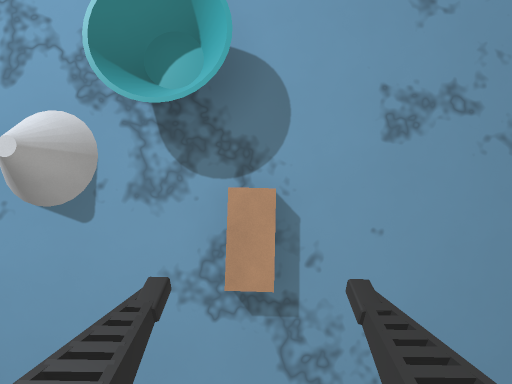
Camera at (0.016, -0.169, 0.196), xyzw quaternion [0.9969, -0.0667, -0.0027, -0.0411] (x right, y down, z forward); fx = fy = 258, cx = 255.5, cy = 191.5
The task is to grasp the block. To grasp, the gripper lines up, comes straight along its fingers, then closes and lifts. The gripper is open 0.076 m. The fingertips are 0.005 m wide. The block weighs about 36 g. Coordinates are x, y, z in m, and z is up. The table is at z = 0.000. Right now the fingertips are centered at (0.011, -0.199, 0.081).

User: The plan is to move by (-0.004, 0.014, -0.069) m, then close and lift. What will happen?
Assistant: It's held firmly, and lifts cleanly.

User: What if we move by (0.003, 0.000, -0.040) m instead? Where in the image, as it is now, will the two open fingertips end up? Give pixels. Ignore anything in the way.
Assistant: (198, 264) and (328, 265)

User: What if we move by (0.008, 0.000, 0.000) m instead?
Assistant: (190, 280) and (365, 282)

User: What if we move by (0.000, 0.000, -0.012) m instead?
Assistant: (179, 276) and (337, 278)

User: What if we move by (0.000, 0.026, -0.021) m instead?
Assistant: (179, 222) and (324, 224)

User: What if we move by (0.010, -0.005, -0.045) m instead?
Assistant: (213, 269) and (339, 270)

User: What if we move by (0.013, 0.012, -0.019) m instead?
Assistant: (207, 245) and (355, 246)

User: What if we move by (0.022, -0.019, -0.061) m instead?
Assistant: (237, 282) and (351, 283)
